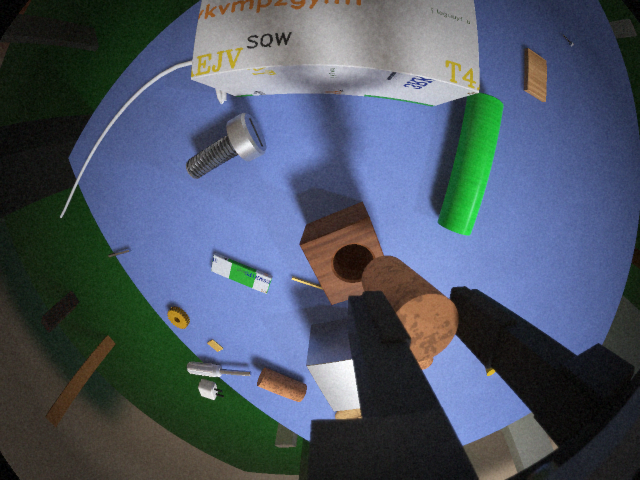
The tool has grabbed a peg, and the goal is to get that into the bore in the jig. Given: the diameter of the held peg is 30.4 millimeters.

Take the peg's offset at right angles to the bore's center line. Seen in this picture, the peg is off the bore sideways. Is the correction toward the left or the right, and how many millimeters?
Toward the left, 19 mm
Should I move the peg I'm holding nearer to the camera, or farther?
I should move it farther.
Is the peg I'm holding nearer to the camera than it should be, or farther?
It's nearer than it should be.
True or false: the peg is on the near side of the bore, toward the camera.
True
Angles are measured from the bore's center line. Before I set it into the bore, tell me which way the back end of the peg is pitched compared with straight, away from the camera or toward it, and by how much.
Toward the camera by 13°
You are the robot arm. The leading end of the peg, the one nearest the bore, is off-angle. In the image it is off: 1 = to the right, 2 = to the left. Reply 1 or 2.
2
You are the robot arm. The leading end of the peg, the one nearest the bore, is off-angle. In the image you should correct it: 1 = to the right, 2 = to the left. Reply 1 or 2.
1
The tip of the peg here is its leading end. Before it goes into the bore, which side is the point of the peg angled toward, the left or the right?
It's angled toward the left.
